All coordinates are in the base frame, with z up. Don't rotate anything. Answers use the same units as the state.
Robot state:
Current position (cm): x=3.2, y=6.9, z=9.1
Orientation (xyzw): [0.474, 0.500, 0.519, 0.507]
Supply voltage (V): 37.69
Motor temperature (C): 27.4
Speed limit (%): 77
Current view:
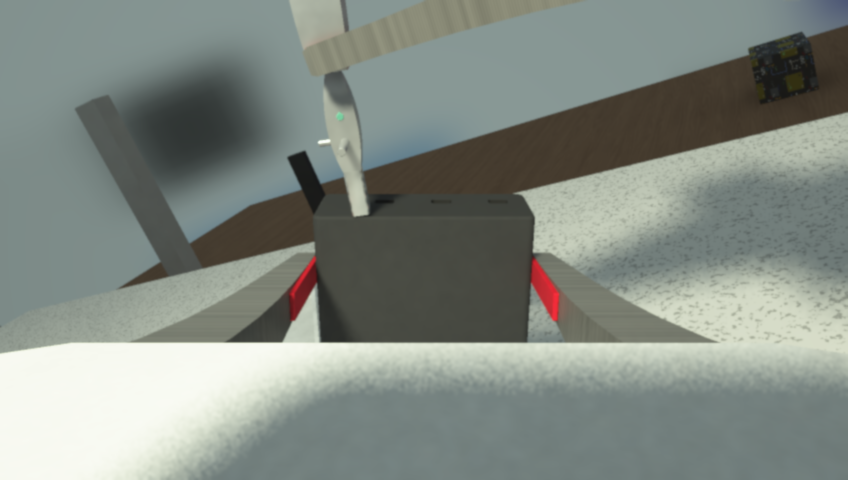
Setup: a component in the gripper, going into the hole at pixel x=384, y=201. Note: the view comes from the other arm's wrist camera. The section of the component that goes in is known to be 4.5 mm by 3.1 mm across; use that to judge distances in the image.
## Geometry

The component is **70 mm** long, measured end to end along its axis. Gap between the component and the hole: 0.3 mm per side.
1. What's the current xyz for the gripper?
x=3.2, y=6.9, z=9.1
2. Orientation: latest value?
[0.474, 0.500, 0.519, 0.507]
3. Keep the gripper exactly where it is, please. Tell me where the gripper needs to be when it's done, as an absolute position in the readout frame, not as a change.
x=3.2, y=6.9, z=9.1
